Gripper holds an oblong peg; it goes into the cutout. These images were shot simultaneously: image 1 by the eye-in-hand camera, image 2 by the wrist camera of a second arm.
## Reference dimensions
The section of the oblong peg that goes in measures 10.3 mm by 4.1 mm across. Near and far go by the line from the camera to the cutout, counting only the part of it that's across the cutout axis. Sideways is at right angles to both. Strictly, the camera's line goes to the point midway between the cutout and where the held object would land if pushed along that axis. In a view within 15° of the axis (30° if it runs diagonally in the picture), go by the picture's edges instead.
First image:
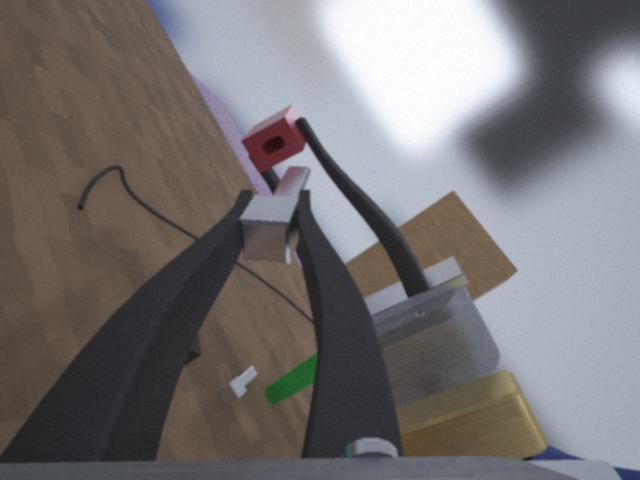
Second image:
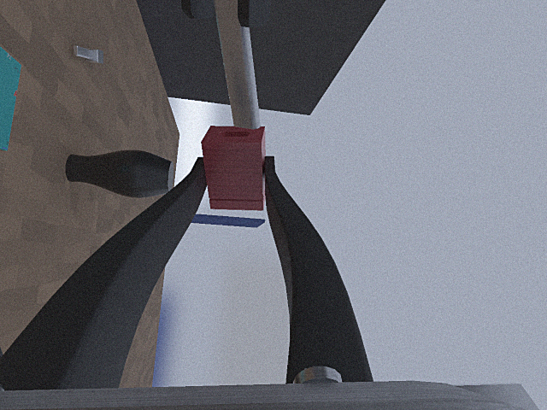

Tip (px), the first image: [299, 170]
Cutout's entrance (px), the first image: [272, 145]
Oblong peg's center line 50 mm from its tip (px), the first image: [272, 227]
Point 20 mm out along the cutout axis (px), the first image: [264, 159]
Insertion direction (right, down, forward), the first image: [0.05, -0.48, 0.87]
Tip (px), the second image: [247, 126]
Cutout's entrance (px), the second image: [234, 133]
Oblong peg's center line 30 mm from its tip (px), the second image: [233, 26]
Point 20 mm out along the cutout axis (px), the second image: [230, 79]
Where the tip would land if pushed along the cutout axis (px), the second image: [248, 148]
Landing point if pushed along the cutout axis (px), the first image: [300, 164]
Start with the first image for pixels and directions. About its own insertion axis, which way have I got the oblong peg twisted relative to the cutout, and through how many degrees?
Clockwise, through 28 degrees.
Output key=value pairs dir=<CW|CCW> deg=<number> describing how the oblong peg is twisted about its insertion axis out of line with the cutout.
dir=CW deg=28
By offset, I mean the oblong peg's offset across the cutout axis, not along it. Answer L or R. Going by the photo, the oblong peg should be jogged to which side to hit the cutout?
L
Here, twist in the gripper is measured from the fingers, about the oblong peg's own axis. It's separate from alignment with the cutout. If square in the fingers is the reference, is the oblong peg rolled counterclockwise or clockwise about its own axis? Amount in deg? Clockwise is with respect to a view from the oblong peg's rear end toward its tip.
0°
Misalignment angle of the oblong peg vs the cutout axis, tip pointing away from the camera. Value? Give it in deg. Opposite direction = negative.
-4
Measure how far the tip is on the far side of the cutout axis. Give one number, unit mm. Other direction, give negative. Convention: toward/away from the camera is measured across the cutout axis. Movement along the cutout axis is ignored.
2.4
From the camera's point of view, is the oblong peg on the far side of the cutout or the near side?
The far side
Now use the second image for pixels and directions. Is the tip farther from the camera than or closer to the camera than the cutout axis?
Closer
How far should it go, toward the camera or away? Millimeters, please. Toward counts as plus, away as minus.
-14.0 mm
